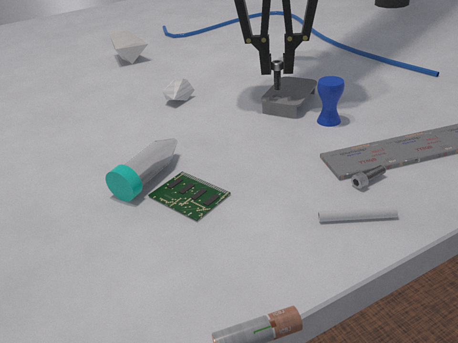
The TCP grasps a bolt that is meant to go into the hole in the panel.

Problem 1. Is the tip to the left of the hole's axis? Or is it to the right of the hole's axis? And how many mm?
0.0 mm

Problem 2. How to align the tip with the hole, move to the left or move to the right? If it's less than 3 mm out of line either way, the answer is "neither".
neither

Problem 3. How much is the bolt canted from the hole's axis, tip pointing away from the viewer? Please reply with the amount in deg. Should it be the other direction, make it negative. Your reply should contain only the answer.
0

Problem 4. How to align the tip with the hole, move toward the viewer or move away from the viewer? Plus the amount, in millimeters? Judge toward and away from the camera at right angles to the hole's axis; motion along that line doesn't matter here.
Can't tell exactly from this view: probably between 2.0 mm toward and 9.0 mm away. I'd look again from closer, or from another side.

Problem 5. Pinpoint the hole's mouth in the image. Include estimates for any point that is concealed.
(277,96)

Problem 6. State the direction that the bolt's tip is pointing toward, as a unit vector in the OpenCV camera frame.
[0.08, 0.82, 0.57]

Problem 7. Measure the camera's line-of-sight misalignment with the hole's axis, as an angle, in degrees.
65 degrees

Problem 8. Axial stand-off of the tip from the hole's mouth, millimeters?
8.2 mm

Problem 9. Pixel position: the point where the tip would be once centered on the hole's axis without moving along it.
(277,89)

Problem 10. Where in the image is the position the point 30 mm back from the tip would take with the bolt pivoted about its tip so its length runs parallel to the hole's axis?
(277,62)

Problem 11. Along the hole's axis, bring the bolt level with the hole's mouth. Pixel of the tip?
(277,96)
